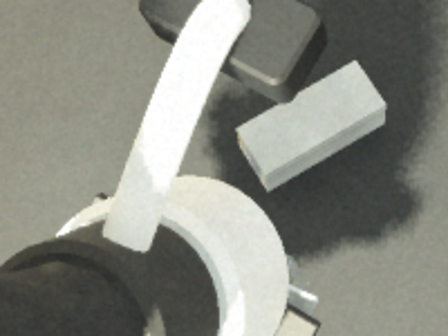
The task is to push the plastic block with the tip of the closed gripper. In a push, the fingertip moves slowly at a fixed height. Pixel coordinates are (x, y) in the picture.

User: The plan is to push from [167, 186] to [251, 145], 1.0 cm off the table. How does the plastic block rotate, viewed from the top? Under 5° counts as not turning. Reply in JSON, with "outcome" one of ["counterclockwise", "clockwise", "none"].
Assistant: {"outcome": "none"}
